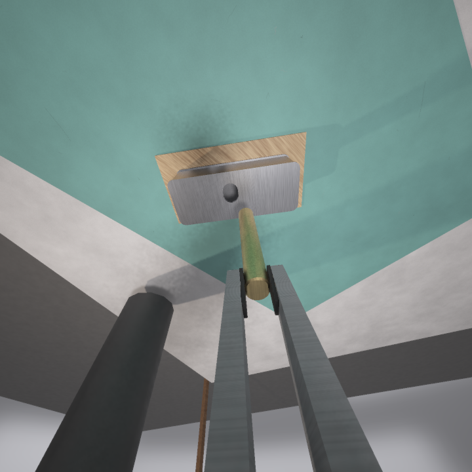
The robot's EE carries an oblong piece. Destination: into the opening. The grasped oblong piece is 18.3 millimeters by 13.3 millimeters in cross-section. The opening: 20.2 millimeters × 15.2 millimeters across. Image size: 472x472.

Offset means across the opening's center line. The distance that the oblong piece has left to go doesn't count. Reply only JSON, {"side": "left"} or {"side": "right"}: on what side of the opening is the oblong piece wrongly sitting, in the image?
{"side": "right"}

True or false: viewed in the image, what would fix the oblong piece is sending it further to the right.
False

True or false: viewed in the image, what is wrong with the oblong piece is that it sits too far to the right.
True

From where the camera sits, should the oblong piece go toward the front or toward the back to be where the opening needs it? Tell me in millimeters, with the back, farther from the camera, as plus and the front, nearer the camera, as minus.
-12.6 mm
